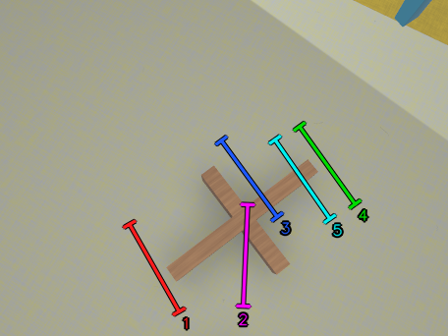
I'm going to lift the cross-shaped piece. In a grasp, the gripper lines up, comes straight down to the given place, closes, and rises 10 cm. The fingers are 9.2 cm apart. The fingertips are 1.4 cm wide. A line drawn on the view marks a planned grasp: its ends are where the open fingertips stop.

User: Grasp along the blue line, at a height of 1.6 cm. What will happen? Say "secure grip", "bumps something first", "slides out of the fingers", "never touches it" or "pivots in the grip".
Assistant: secure grip
